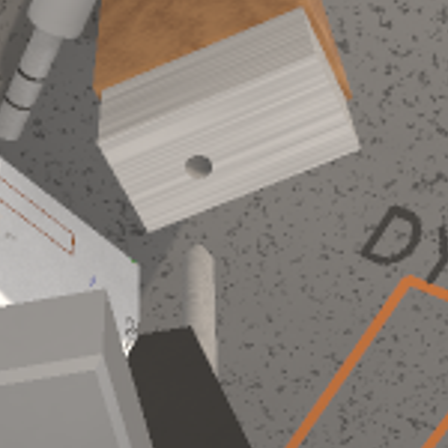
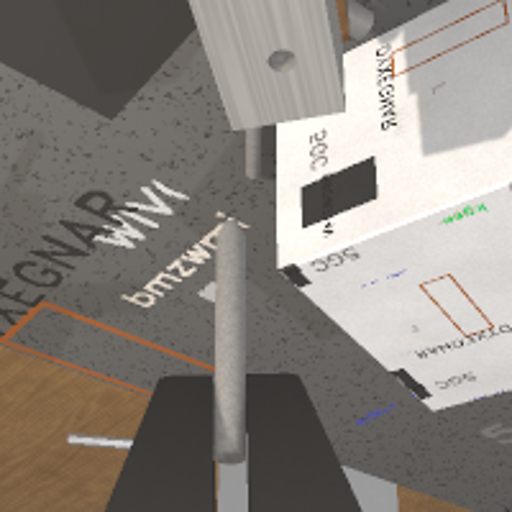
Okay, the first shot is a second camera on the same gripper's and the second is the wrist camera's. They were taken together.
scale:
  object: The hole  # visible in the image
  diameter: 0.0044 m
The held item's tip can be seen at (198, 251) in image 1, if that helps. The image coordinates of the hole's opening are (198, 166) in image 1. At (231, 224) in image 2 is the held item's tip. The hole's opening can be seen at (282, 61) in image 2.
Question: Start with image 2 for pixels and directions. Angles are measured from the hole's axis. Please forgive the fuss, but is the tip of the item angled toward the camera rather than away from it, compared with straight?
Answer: Yes
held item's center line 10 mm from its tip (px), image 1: (198, 302)
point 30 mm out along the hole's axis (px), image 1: (206, 289)
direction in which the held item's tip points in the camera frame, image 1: [0.03, -0.39, 0.92]
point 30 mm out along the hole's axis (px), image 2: (284, 218)
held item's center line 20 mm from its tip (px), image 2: (230, 350)
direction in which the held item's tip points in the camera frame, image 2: [0.01, -0.91, 0.41]
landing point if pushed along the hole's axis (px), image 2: (234, 59)
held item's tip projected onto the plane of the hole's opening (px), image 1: (191, 127)

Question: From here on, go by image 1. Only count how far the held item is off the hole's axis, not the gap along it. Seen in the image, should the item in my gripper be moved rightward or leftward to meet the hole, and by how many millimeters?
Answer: Rightward, 1 mm

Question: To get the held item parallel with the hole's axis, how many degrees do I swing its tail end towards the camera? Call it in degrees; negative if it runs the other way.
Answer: +0.7

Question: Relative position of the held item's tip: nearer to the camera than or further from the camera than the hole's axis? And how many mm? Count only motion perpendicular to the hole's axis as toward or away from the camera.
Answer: 7 mm nearer

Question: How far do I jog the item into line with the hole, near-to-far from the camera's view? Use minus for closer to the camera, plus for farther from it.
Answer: +7 mm
